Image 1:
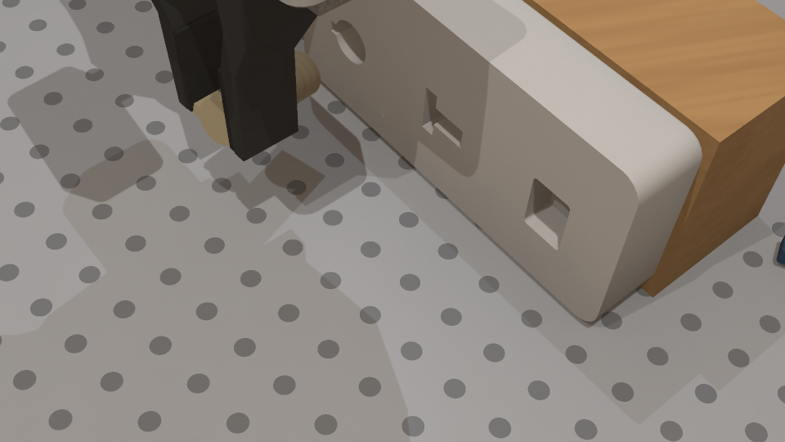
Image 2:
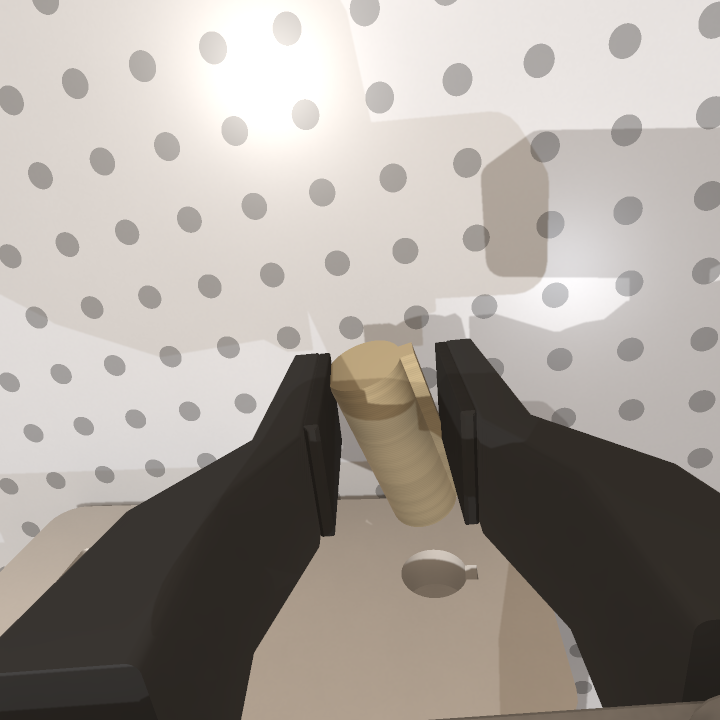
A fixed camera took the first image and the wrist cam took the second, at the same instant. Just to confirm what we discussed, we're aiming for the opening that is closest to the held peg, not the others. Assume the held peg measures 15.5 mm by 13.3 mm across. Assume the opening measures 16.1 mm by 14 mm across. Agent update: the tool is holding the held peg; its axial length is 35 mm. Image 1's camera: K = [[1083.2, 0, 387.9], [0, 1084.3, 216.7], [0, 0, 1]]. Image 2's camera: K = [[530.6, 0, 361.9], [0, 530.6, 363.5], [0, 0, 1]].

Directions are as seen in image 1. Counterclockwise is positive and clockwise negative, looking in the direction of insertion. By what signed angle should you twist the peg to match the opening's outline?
-5.6°
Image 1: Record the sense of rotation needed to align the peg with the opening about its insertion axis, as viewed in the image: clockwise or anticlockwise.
clockwise
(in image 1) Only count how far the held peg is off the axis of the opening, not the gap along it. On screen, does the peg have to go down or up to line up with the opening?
Up
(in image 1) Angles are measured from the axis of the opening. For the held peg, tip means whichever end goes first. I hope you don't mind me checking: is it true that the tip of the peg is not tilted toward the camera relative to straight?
Yes
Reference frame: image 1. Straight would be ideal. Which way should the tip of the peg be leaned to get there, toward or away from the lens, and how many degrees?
Toward the lens, 19.2°
